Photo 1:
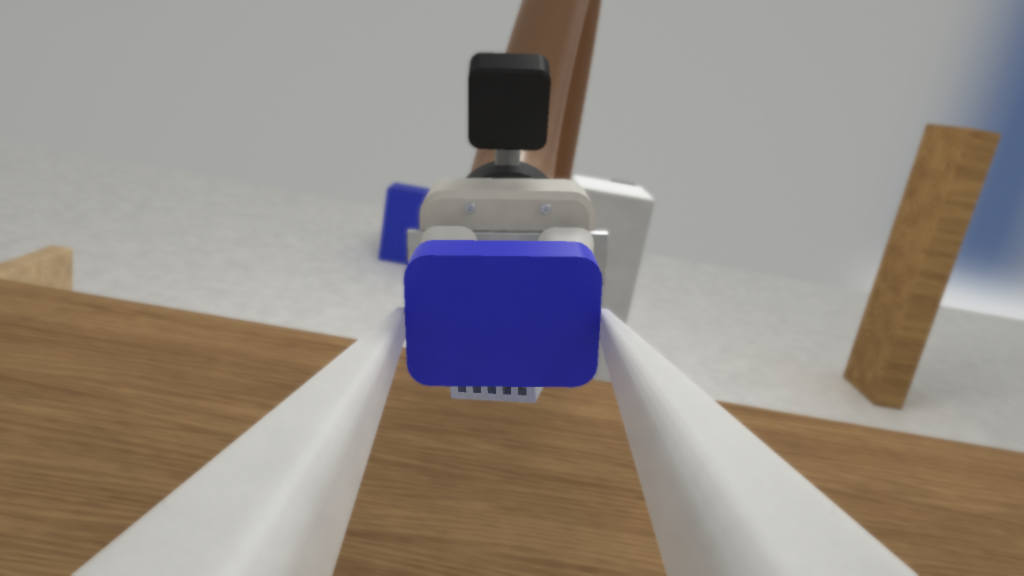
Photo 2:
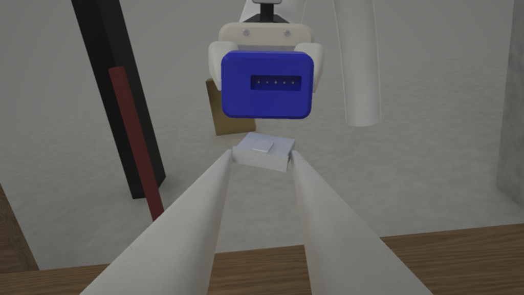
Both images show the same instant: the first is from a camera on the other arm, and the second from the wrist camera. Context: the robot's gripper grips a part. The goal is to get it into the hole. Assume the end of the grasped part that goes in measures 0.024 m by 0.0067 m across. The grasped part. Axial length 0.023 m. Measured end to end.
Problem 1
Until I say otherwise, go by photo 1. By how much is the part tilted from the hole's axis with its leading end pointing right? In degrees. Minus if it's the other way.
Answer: -14
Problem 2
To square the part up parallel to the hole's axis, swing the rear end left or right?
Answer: Left
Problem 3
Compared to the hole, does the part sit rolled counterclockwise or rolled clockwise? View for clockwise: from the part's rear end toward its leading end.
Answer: Clockwise
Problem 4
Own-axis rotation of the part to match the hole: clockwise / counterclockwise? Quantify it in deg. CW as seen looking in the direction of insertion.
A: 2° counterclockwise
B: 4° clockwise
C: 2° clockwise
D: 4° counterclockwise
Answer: D
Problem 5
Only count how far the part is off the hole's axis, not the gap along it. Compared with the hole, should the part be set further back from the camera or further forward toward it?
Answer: Further forward
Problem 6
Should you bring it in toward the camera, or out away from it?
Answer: In toward the camera
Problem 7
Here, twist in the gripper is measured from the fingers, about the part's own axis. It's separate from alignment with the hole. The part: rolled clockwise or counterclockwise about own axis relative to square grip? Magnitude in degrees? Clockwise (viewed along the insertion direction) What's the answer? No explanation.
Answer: Clockwise, 4°
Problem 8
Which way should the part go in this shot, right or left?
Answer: It should go left.
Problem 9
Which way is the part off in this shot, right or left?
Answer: It's off to the right.
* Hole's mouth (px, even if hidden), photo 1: (486, 291)
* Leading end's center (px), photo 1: (491, 389)
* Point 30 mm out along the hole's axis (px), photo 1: (488, 258)
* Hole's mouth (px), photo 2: (275, 83)
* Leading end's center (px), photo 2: (271, 141)
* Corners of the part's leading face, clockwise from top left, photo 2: (249, 131), (295, 139), (294, 151), (248, 143)
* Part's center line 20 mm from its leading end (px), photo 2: (261, 156)
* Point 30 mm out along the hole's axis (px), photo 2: (278, 95)
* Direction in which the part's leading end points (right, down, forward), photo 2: [0.26, -0.36, 0.90]
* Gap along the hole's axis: 3.2 mm
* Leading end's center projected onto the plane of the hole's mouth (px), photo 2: (271, 139)
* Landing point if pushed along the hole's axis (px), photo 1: (491, 395)
